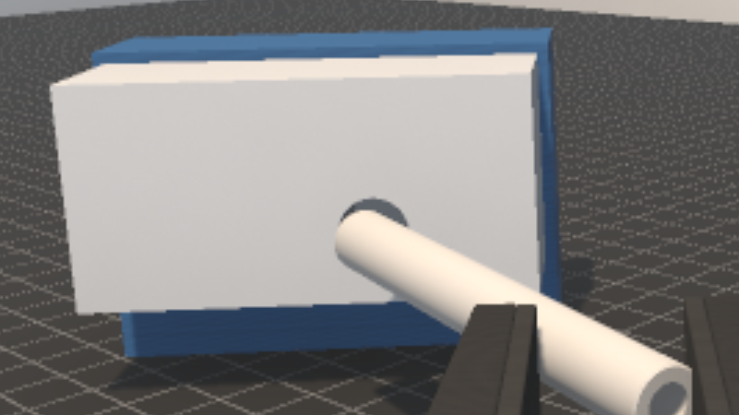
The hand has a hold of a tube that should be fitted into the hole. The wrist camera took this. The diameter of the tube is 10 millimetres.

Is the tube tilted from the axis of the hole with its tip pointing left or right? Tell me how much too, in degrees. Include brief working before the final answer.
Tip at (363, 240)
50 mm back along its center line: (521, 326)
If it were straight, that would be at (294, 348)
The difference has a component of 217.4 px right
At about 7.76 px/mm, that's 217.4 / 7.76 = 28.0 mm
Its rear end leans asin(28.0 / 50) = 34° that way, so its tip points left
Answer: left, 34 degrees
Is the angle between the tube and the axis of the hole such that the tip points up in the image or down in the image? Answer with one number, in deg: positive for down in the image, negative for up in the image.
-1
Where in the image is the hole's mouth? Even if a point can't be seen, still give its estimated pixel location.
(373, 231)
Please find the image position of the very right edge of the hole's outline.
(408, 230)
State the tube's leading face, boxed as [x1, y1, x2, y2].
[334, 210, 391, 269]
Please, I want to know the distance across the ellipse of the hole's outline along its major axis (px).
70 px
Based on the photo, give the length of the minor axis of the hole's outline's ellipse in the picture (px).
66 px
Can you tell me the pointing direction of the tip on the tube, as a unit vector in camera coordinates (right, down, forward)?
[-0.62, -0.18, 0.76]
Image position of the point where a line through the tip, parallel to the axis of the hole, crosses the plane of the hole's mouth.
(372, 225)
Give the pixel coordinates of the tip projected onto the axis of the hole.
(364, 246)
